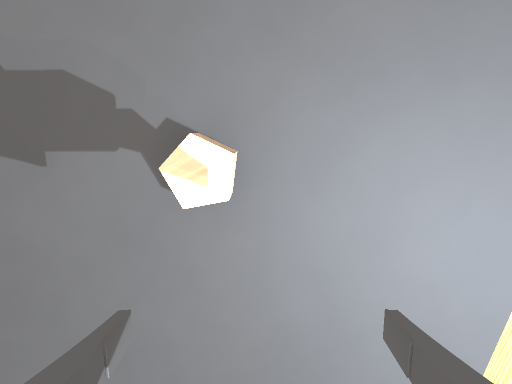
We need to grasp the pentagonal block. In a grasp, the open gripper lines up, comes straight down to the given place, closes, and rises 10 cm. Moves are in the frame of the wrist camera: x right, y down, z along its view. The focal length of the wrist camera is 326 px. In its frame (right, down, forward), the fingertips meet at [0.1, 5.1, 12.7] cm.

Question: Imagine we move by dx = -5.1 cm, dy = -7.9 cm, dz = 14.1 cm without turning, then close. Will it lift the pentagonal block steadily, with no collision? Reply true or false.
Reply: true

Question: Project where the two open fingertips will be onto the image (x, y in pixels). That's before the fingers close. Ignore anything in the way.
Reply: [135, 158] and [254, 157]
